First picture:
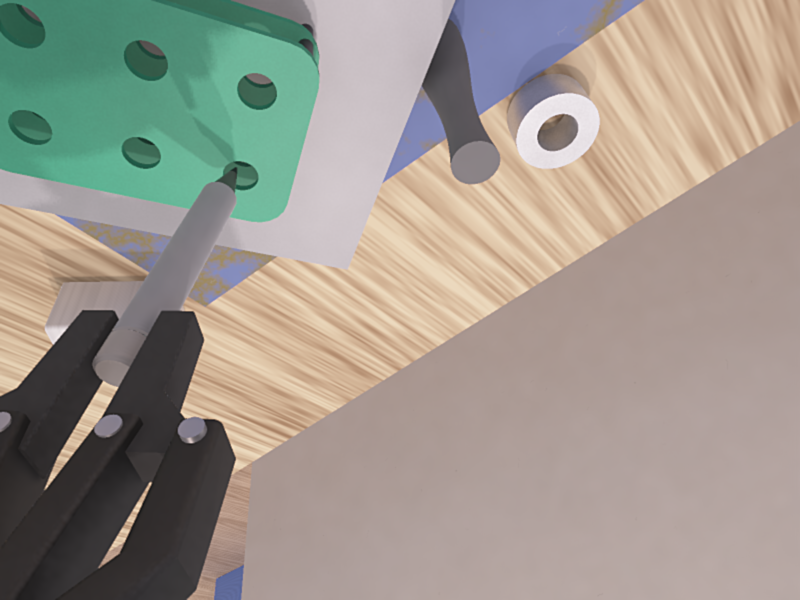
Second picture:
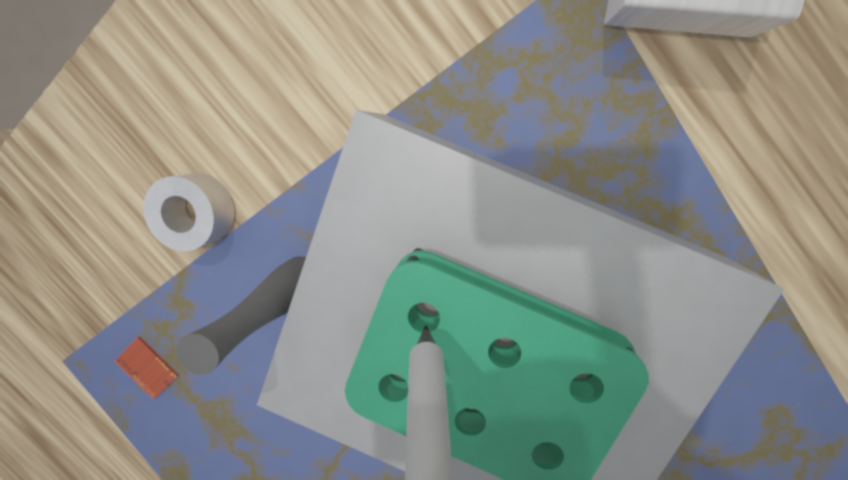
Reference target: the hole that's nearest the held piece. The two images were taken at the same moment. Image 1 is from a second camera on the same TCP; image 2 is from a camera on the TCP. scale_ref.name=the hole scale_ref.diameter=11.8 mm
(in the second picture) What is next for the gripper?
Tilt the held piece's tail end 10.7 degrees left and 2.9 degrees toward the camera, pivoting on its leading end. Move the held piece 1.8 mm left and 2.8 mm toward the camera. Then slide it straight in.
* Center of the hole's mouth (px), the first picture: (240, 176)
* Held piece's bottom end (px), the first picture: (236, 168)
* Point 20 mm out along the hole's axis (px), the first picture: (235, 212)
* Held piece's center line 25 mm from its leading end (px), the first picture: (213, 208)
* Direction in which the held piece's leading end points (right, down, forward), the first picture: [0.06, -0.65, 0.76]
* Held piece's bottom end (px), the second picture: (425, 326)
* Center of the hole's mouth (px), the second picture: (423, 317)
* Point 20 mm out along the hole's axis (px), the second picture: (414, 342)
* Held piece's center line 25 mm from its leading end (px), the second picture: (426, 368)
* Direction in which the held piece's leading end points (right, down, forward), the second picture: [-0.02, -0.35, 0.94]
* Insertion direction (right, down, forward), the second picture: [0.14, -0.24, 0.96]
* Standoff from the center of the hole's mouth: 0.3 mm
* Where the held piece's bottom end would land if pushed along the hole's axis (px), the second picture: (426, 326)
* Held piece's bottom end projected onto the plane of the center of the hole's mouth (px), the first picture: (236, 168)
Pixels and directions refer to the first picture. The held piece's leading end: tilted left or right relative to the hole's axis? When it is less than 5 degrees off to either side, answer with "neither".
Right
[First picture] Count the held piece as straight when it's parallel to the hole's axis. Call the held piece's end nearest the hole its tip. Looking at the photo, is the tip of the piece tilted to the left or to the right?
To the right.
